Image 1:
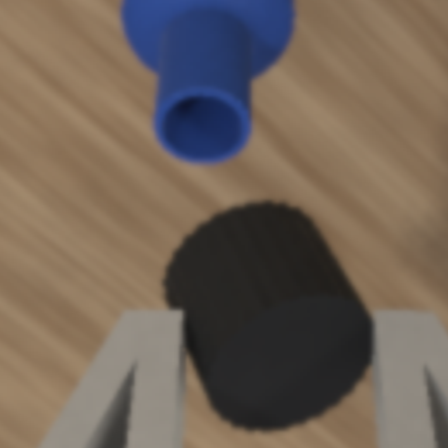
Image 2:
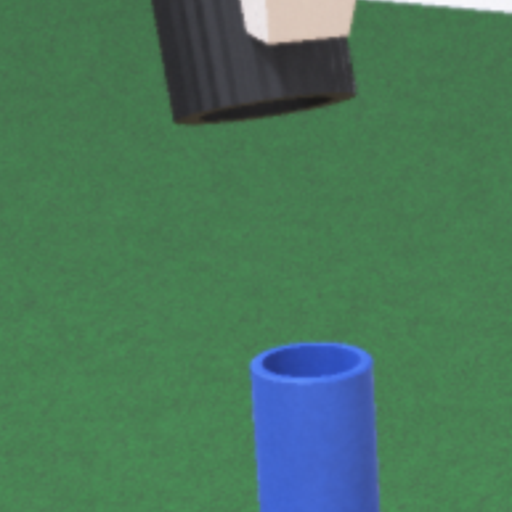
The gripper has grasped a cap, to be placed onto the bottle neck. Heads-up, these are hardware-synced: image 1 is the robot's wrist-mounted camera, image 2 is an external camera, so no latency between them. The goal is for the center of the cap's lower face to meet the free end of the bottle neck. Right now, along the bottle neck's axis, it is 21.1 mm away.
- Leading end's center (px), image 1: (243, 267)
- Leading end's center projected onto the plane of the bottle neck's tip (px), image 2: (280, 348)
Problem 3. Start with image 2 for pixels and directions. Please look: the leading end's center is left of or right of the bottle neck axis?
Left
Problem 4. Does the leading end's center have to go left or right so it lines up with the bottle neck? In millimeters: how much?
Right, 2.5 mm
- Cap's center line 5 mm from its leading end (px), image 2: (255, 49)
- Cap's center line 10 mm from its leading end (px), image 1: (285, 348)
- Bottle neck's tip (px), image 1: (202, 127)
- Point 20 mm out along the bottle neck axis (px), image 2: (298, 131)
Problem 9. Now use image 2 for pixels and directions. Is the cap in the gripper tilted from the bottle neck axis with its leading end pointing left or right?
Right
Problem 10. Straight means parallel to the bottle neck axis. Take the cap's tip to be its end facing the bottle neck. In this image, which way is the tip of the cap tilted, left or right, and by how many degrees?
Right, 6.7 degrees
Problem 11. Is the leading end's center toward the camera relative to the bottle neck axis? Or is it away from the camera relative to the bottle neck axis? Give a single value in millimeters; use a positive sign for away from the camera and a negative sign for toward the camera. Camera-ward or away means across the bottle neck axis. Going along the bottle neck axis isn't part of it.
+3.8
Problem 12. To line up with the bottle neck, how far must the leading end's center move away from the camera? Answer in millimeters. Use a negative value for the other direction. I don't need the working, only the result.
-3.8
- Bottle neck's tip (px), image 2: (311, 361)
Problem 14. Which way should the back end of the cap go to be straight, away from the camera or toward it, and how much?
Toward the camera, 19.8 degrees.
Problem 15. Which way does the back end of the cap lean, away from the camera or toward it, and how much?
Away from the camera, 19.8 degrees.
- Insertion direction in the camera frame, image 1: [0.05, -0.50, 0.87]
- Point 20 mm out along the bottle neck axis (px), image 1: (195, 268)
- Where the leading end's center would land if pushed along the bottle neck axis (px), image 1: (244, 118)
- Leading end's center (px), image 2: (266, 108)
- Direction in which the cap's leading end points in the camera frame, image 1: [-0.31, -0.46, 0.83]
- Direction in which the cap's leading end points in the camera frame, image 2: [0.16, 0.98, 0.07]
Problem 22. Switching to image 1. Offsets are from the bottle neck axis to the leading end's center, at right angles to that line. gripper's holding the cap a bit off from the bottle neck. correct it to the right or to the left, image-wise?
to the left
